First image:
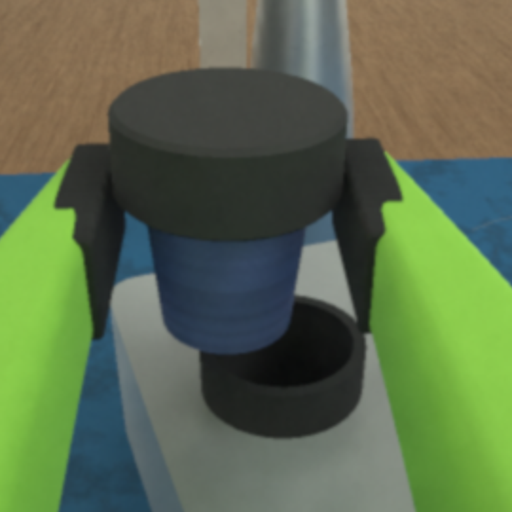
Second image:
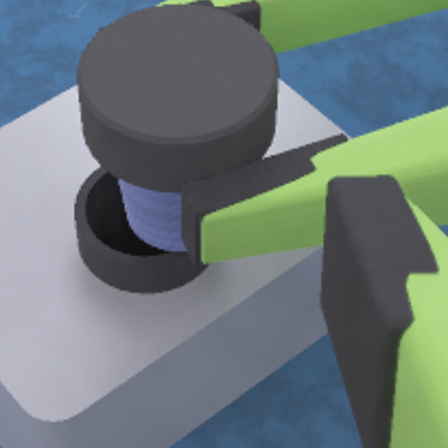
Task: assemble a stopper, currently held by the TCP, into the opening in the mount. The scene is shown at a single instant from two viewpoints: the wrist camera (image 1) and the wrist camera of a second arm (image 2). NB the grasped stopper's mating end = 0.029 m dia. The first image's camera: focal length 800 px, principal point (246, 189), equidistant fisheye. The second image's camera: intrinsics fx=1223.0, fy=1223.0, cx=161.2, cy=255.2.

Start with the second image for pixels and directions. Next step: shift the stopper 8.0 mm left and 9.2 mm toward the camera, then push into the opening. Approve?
No. That move goes the wrong way. Move the stopper 8.0 mm left and 9.2 mm away from the camera. Then slide it straight in.
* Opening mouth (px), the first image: (282, 340)
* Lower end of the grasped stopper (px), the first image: (226, 314)
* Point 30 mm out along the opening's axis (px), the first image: (285, 212)
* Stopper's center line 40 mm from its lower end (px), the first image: (227, 121)
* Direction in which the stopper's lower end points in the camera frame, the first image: [-0.02, 0.89, 0.45]
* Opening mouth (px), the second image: (146, 207)
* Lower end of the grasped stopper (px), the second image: (181, 209)
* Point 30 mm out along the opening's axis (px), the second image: (142, 120)
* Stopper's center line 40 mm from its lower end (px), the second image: (178, 80)
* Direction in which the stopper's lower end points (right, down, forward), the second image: [0.03, 0.62, 0.78]
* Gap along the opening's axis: 10.2 mm
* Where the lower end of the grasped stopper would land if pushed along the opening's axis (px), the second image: (181, 236)
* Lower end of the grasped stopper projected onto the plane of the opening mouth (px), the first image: (227, 355)
